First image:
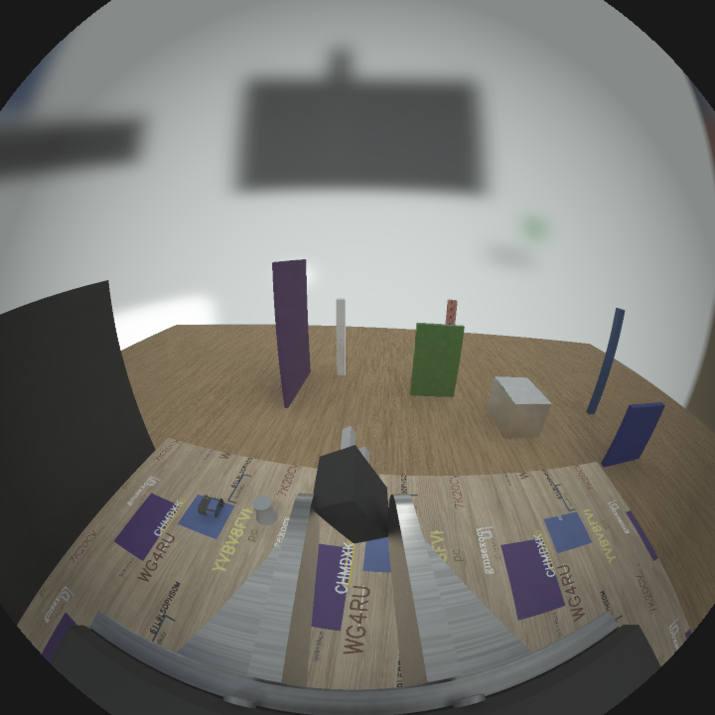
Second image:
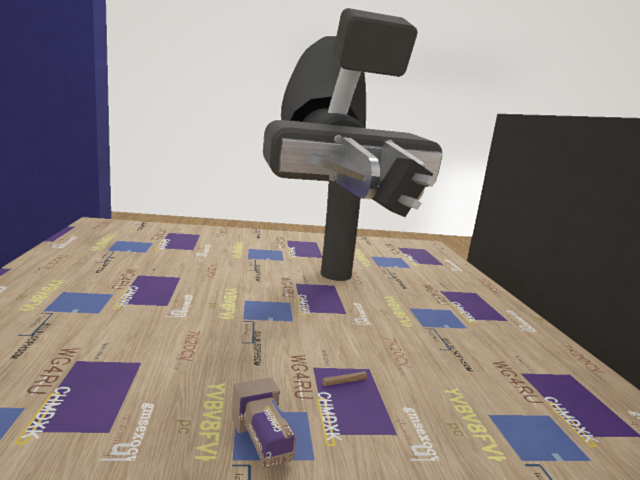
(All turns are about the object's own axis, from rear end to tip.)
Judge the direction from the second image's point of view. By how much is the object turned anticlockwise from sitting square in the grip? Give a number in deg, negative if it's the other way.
-28
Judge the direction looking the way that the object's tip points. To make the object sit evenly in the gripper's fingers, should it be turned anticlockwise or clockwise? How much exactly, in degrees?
Clockwise, 28 degrees
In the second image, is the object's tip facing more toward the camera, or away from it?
Toward
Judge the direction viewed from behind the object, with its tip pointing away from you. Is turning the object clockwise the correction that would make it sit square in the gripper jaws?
Yes
